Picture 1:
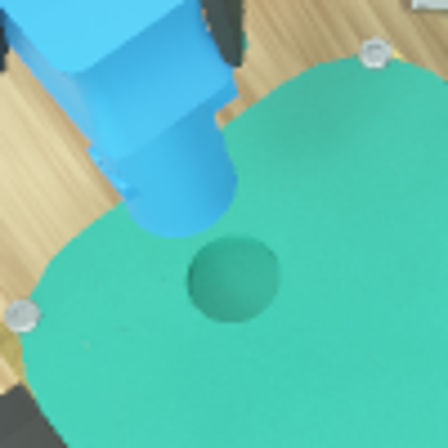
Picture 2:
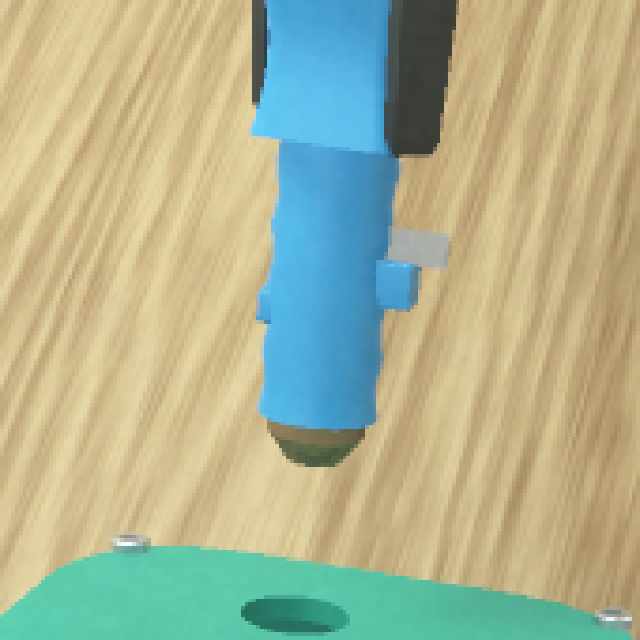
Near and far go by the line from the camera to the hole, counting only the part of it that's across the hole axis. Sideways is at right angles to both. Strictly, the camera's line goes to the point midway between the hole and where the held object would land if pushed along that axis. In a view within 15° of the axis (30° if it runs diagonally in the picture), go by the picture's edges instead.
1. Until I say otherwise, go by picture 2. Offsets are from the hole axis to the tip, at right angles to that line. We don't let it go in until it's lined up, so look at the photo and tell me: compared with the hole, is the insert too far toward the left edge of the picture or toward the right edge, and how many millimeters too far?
Toward the right edge, 1 mm
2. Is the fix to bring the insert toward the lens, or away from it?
Toward the lens, 4 mm.
